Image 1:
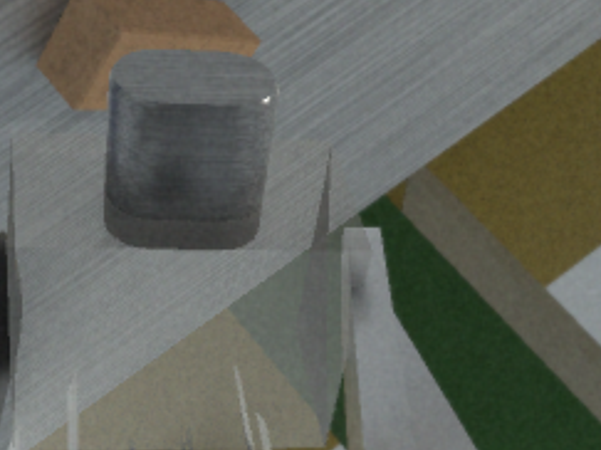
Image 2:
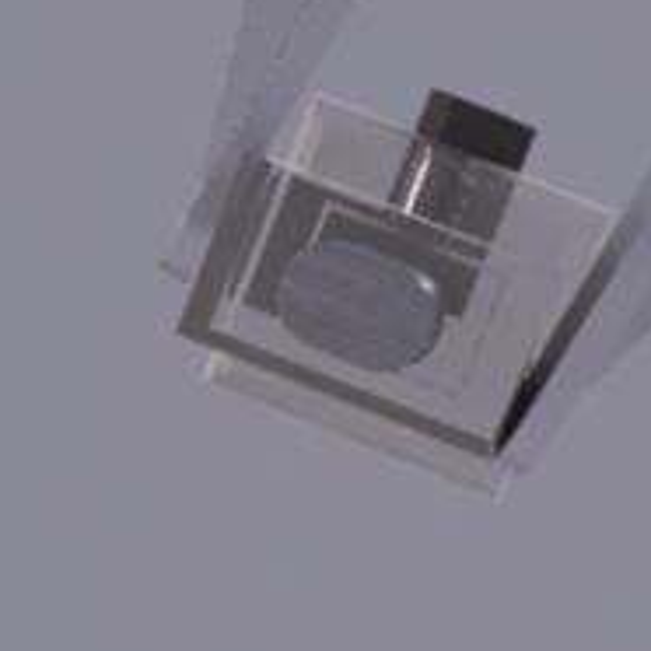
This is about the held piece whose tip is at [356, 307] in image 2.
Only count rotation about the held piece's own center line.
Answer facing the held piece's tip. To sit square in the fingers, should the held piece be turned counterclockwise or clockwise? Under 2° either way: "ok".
clockwise
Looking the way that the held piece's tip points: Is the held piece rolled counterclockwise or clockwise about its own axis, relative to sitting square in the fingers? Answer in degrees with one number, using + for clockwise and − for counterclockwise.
9
